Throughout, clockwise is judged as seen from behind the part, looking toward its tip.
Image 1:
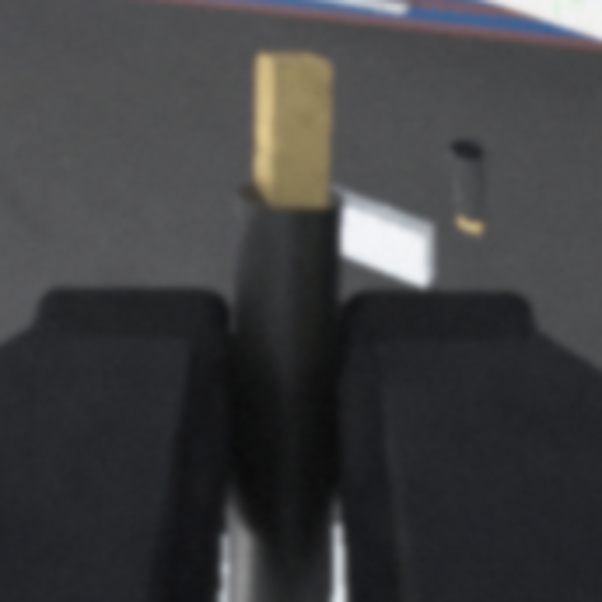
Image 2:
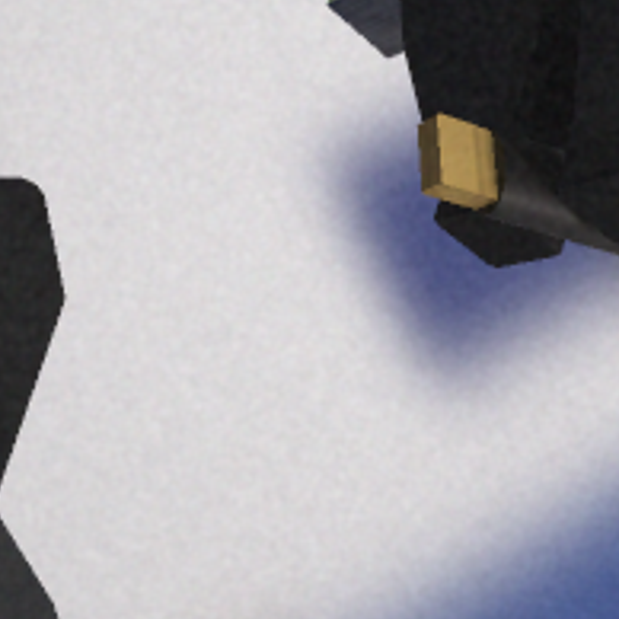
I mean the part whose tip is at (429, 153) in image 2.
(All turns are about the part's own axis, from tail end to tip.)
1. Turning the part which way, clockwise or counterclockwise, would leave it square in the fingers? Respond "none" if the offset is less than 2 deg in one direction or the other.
Counterclockwise
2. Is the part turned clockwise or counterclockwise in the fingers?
Clockwise
